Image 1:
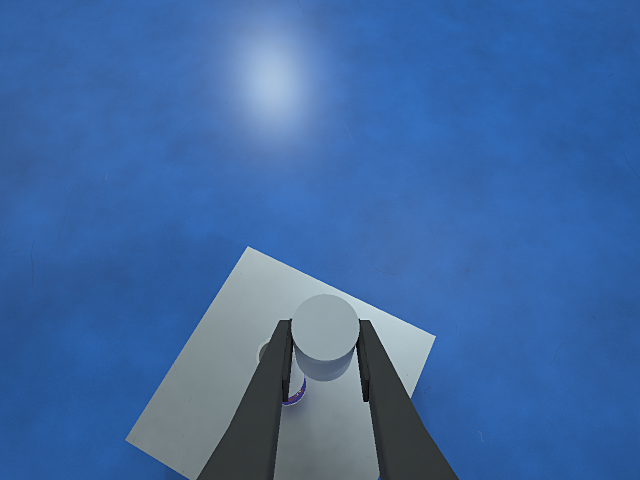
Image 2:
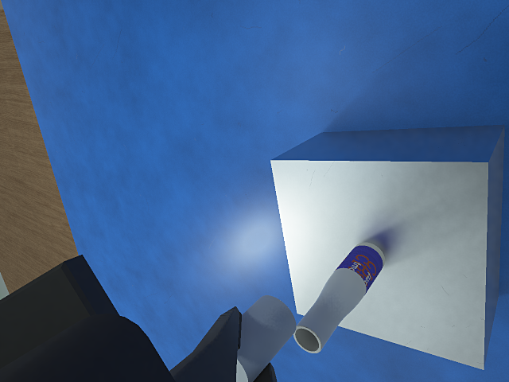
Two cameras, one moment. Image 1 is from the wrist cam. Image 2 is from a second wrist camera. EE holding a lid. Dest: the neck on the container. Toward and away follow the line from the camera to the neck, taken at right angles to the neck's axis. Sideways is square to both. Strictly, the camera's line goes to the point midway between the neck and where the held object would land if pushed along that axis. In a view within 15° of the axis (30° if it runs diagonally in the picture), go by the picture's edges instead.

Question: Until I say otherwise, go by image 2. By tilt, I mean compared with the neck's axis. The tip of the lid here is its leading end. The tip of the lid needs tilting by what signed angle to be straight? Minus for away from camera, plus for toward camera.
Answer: -2°

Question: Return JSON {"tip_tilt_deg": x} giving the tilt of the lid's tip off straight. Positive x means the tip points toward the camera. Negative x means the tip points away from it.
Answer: {"tip_tilt_deg": 2}

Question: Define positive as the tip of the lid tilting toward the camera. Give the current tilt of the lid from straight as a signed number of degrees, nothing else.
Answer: 2

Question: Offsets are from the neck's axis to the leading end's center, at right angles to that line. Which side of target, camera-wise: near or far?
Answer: Near.

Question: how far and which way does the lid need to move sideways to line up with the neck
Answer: 16.1 mm right

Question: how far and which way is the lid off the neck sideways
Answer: 16.1 mm left
